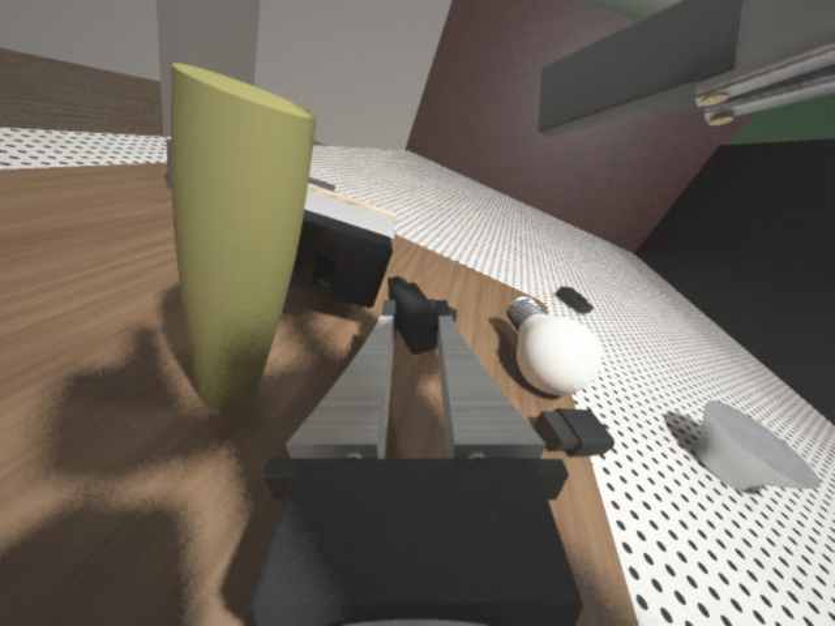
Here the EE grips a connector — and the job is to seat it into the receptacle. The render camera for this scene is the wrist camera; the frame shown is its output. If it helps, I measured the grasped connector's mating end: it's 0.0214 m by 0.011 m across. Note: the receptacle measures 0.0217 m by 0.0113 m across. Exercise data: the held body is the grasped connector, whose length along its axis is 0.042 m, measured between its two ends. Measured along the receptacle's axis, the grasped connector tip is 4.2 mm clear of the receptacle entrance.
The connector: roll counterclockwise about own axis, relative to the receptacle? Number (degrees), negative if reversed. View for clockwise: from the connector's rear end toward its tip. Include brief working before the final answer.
Across its tip, its midline runs from (388,293) to (405,289)
Matched to the receptacle, that would run from (388,290) to (404,292)
So it's rolled about 21° counterclockwise
Answer: 21
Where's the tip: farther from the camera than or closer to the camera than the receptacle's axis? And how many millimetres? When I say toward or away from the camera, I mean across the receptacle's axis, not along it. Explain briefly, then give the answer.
Tip at (396,291), receptacle at (323,272)
Gap along the axis ≈ 4.2 mm
Pushed straight in, it lands at (396,288)
Its miss has a component of 5.8 px farther from the camera
Scale that way ≈ 1.48 px/mm
Offset = 5.8 / 1.48 = 3.9 mm
Answer: Farther, 3.9 mm
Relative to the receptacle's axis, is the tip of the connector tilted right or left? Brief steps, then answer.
Tip at (396,291)
30 mm back along its center line: (415,319)
If it were straight, that would be at (399,320)
The difference has a component of 16.0 px right
At about 1.87 px/mm, that's 16.0 / 1.87 = 8.6 mm
Its rear end leans asin(8.6 / 30) = 17° that way, so its tip points left
Answer: Left
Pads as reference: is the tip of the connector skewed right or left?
Left
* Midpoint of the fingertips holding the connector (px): (415,313)
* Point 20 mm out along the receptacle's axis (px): (317,289)
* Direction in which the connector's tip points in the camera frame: [-0.37, -0.56, 0.74]
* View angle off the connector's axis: 36°
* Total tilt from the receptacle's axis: 17°
